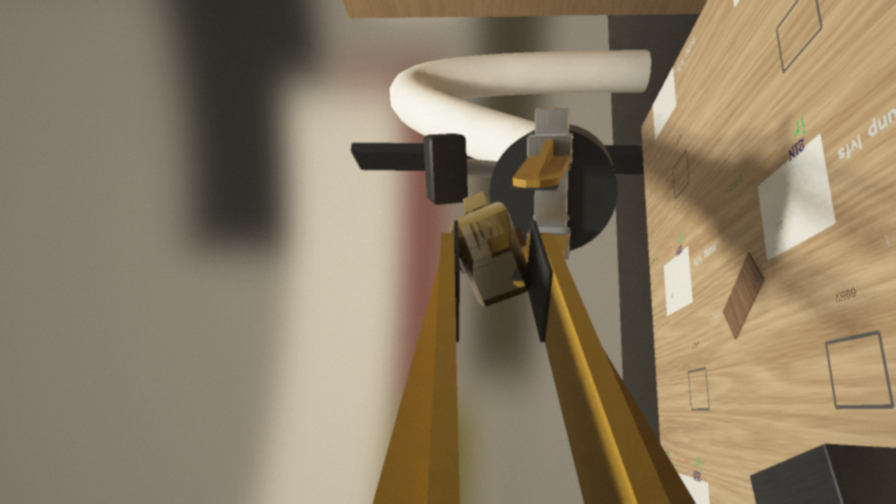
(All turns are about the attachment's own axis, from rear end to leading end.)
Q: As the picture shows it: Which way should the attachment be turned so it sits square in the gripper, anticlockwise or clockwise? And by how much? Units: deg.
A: Clockwise, 22°

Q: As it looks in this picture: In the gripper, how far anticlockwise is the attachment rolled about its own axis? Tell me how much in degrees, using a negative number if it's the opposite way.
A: 22

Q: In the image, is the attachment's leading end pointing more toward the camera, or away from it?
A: Away
